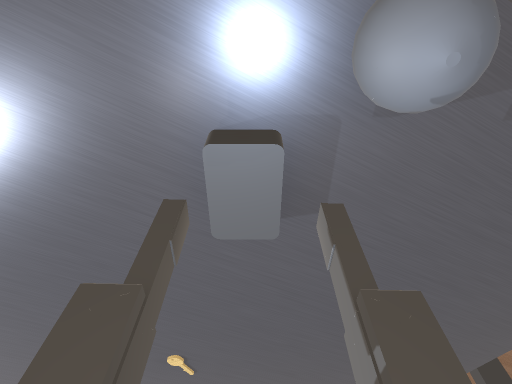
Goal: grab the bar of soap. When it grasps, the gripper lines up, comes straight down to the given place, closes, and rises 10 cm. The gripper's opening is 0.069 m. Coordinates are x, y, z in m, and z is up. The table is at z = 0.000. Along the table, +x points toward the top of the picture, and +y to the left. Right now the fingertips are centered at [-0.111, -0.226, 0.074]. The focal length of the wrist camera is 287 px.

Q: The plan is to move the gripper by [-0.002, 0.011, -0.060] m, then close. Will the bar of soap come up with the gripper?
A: Yes.
